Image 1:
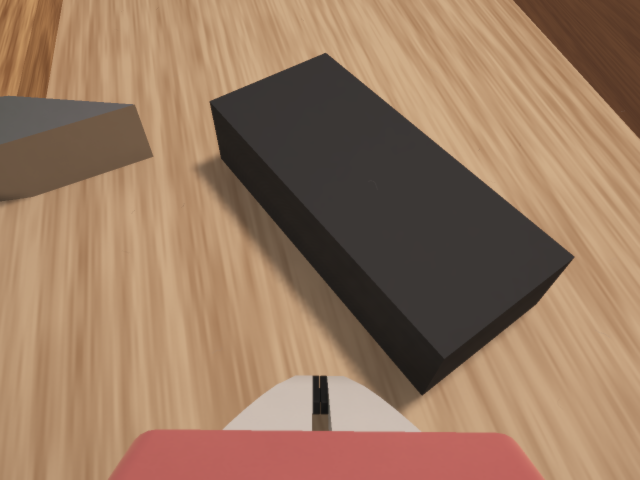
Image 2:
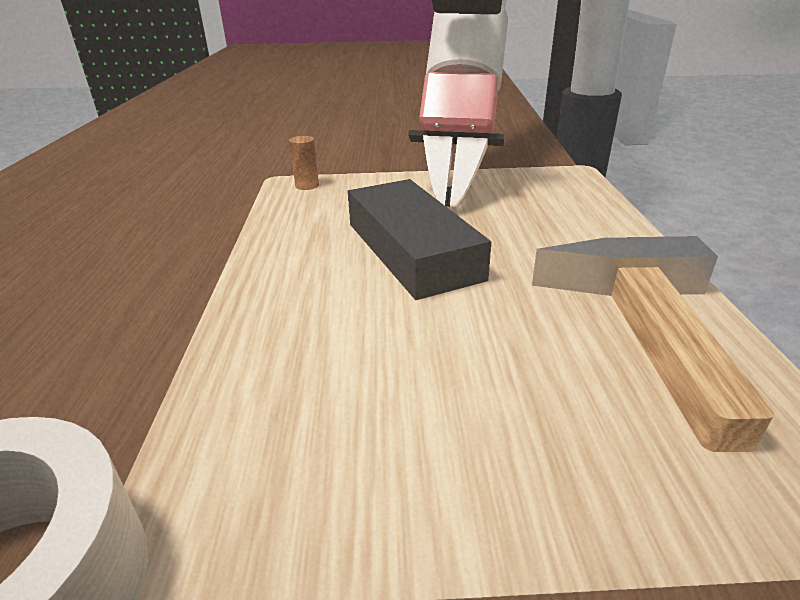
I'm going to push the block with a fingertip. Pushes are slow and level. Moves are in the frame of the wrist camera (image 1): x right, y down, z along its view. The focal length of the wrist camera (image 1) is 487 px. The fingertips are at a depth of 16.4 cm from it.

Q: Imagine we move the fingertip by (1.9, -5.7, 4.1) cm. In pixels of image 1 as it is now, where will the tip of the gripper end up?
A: (364, 218)

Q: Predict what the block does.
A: It slides, and turns counterclockwise by about 15° (seen from above).
